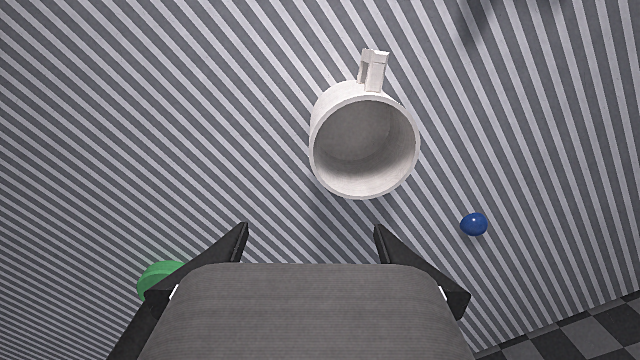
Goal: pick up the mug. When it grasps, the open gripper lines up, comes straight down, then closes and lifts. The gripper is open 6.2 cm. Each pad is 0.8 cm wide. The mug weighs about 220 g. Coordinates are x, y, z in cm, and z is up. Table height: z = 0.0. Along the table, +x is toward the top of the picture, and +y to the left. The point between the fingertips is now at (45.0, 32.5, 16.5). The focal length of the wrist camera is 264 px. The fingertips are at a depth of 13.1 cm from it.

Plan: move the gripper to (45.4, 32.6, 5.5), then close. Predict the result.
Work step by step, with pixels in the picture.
Open fingertips: (275, 143) and (347, 144)
Their height above the table: 5.5 cm
Way in: clear.
The fingers overlap it by 2.4 cm from their tips.
Width at the pads: 0.4 cm
Once gripped, the pads press on it head-on.
Weight: about 220 g
Center of mass: (357, 127), 4.2 cm horizontally from the middle of where it's gripped
The pads can hold that.
Answer: It's held firmly, and lifts cleanly.
